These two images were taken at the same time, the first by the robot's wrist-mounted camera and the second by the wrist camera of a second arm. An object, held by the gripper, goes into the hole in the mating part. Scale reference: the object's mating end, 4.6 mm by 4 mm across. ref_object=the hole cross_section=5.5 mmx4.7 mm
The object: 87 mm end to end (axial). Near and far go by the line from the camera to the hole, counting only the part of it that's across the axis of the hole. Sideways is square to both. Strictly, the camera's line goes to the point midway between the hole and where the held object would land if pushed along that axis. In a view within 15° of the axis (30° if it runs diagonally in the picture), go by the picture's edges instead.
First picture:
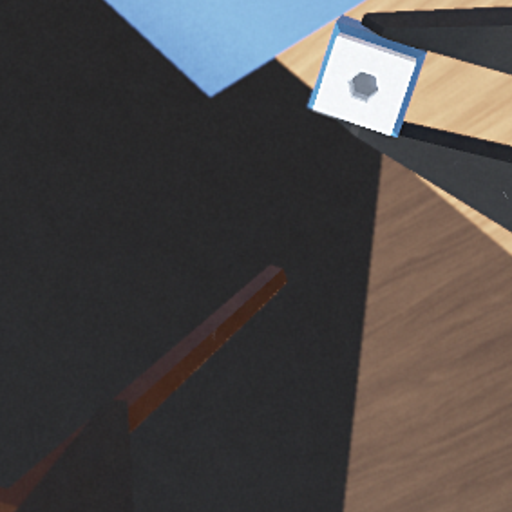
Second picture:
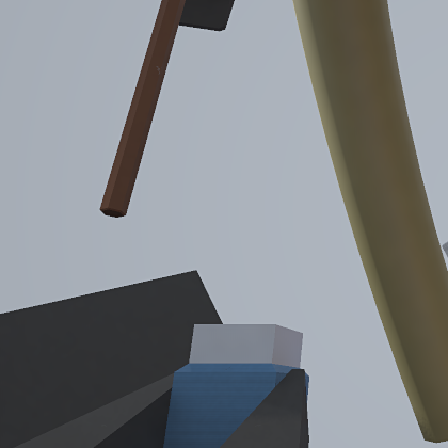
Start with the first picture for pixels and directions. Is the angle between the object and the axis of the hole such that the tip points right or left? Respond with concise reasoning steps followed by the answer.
Tip at [274, 277]
50 mm back along its center line: [155, 385]
If it were straight, that would be at [214, 406]
The difference has a component of 58.7 px left
At about 8.17 px/mm, that's 58.7 / 8.17 = 7.2 mm
Its tail end leans asin(7.2 / 50) = 8° that way, so its tip points right
Answer: right
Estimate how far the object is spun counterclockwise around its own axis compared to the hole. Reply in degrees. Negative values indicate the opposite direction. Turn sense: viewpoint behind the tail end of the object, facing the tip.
7
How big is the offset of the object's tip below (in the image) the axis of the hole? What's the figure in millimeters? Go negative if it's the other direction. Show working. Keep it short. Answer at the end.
Tip at [274, 277], hole at [364, 86]
Gap along the axis ≈ 22.8 mm
Pushed straight in, it lands at [292, 239]
Its miss has a component of 153.6 px toward the bottom of the picture
Scale that way ≈ 5.37 px/mm
Offset = 153.6 / 5.37 = 28.6 mm
Answer: 28.6
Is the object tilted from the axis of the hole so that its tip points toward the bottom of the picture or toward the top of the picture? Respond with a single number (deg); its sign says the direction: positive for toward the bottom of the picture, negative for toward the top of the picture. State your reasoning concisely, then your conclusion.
Tip at [274, 277]
50 mm back along its center line: [155, 385]
If it were straight, that would be at [214, 406]
The difference has a component of 18.2 px toward the top of the picture
At about 7.7 px/mm, that's 18.2 / 7.7 = 2.4 mm
Its tail end leans asin(2.4 / 50) = 3° that way, so its tip points toward the bottom of the picture
Answer: 3
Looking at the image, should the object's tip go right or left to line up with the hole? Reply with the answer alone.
right
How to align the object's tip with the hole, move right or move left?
right
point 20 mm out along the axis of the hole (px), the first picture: [355, 104]
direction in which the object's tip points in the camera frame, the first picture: [0.19, -0.16, 0.97]
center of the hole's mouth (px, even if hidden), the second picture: [251, 329]
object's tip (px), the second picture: [112, 213]
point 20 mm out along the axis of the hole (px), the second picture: [264, 222]
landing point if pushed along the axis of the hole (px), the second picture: [91, 331]
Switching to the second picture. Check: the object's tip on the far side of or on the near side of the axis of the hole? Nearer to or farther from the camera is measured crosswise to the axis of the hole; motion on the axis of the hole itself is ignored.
far side
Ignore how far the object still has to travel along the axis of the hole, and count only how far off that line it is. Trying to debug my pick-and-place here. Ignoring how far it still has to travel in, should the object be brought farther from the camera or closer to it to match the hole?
Closer
